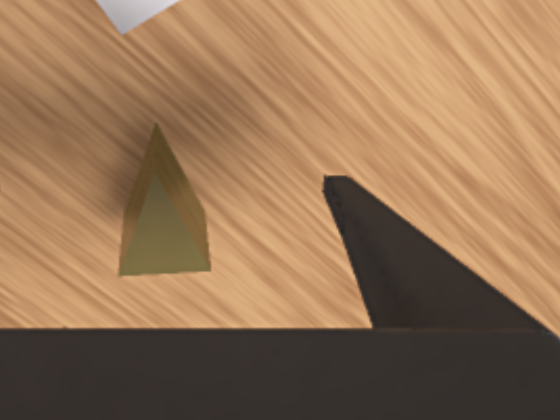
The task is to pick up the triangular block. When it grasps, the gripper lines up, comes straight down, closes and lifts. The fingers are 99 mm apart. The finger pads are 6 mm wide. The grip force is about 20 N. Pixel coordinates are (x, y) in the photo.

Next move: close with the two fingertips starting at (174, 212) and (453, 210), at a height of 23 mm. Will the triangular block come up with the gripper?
No.
